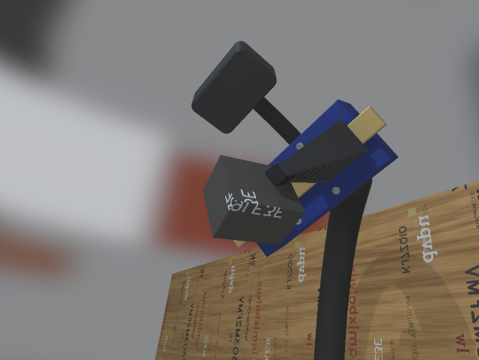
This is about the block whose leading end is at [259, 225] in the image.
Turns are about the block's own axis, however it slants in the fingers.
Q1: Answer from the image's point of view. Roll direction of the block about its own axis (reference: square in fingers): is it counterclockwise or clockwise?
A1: Counterclockwise
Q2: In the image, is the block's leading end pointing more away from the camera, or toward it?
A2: Toward
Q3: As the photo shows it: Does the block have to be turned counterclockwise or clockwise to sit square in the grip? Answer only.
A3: Clockwise
